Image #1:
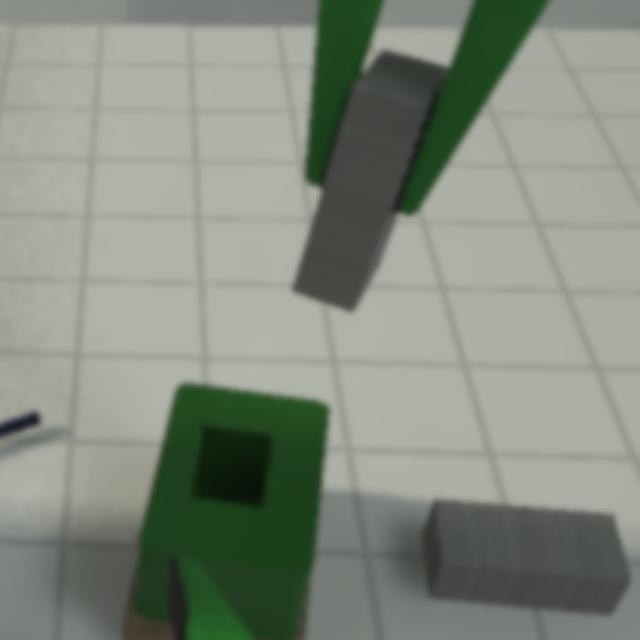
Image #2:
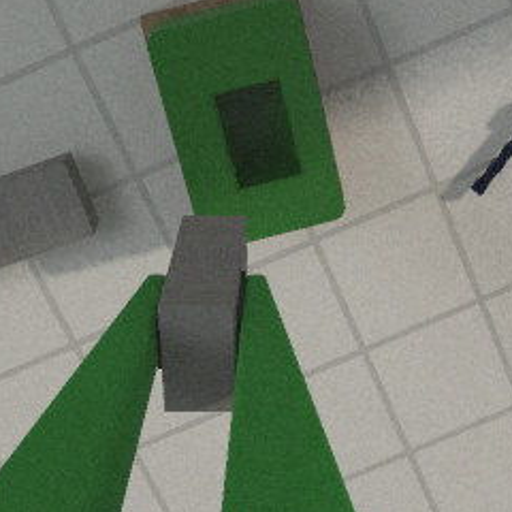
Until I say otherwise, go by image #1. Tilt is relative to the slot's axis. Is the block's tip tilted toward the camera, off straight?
Yes.
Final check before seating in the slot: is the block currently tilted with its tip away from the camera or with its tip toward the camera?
It is tilted with its tip 4.7° toward the camera.
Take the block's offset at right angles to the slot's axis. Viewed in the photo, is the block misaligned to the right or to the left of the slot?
Right
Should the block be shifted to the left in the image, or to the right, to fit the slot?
It should be shifted to the left.
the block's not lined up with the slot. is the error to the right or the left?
to the right
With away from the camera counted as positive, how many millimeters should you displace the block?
-13 mm
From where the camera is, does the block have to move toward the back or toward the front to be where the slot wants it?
front
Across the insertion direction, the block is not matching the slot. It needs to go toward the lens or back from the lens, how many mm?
Toward the lens, 13 mm.
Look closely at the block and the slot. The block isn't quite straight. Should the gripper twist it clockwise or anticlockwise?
anticlockwise
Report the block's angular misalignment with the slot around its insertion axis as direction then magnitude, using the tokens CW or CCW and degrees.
CW 13.1
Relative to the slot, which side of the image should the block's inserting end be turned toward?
Right
